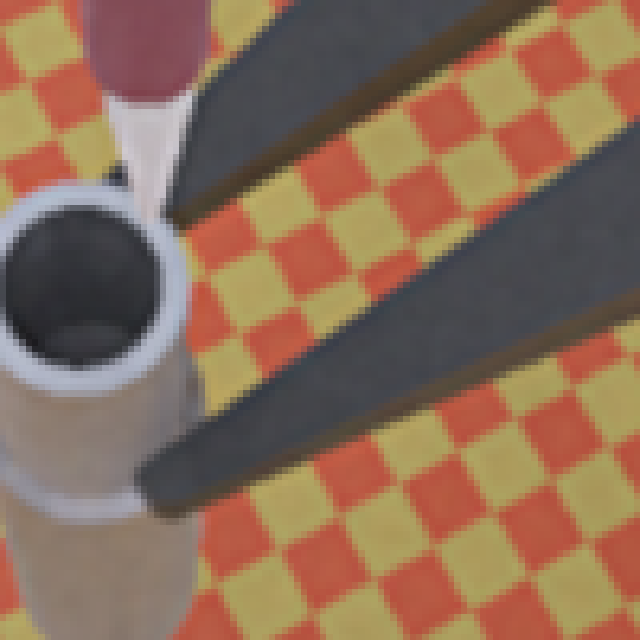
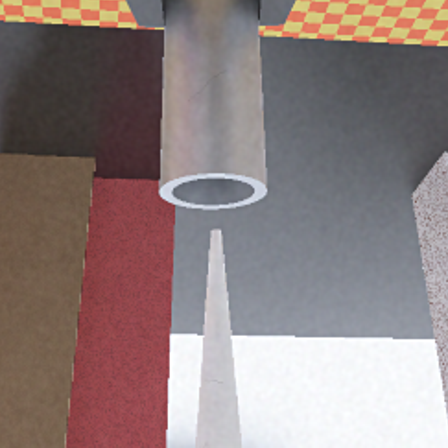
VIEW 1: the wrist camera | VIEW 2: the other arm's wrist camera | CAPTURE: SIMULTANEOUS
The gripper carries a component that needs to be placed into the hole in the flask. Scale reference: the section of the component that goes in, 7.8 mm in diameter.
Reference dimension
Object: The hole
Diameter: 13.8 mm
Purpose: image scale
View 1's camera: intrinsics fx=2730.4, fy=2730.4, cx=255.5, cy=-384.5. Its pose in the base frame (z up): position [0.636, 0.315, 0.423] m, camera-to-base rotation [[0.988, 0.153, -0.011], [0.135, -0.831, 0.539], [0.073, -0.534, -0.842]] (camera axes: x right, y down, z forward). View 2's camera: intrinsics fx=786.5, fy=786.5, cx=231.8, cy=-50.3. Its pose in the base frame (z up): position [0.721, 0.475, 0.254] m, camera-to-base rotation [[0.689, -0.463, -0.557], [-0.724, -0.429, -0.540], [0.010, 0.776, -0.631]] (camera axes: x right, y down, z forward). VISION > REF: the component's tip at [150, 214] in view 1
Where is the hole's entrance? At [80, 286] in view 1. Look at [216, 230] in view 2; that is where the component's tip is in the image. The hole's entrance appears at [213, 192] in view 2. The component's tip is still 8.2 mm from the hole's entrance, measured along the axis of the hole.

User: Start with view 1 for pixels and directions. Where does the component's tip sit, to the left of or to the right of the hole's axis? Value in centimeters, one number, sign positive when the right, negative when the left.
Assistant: 0.60

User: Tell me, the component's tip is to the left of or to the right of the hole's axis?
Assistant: Right

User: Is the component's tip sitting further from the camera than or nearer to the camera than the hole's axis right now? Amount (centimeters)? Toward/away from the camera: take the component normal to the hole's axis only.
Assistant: 0.31 cm further

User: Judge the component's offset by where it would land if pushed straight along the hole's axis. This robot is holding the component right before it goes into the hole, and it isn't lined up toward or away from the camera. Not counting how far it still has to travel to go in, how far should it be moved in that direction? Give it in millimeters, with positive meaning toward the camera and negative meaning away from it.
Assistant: +3.1 mm
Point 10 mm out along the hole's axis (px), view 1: [76, 250]
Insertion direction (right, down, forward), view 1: [-0.03, 0.49, 0.87]
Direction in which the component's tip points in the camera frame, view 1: [-0.03, 0.49, 0.87]
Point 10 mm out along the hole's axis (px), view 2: [214, 254]
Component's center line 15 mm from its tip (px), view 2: [217, 338]
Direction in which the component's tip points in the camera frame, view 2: [-0.02, -0.81, 0.58]
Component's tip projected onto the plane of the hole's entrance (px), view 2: [215, 178]
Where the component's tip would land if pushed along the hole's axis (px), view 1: [150, 244]
